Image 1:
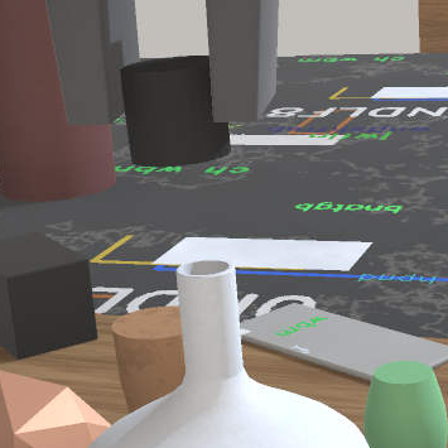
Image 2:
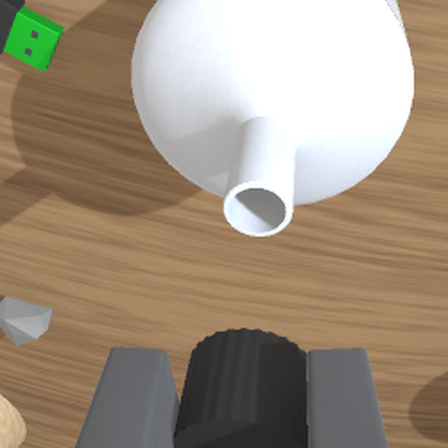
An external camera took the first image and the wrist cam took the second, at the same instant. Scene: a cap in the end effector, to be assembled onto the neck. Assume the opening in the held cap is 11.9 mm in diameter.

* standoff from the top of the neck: 22.1 mm
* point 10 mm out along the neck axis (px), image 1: (200, 211)
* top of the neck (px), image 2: (257, 210)
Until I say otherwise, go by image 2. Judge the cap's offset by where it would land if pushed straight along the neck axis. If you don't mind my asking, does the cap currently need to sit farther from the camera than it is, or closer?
closer
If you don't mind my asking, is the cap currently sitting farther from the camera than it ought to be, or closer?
farther
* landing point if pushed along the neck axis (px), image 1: (193, 286)
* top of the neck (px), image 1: (205, 267)
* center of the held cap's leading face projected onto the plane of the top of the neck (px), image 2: (261, 261)
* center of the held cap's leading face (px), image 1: (181, 155)
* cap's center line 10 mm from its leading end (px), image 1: (173, 93)
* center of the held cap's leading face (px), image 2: (251, 369)
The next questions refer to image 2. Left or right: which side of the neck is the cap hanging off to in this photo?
right
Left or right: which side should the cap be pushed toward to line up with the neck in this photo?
left
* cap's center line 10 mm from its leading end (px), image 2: (243, 428)
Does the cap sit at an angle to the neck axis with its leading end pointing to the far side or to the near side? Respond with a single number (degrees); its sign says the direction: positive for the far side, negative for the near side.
0
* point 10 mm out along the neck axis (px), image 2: (252, 254)
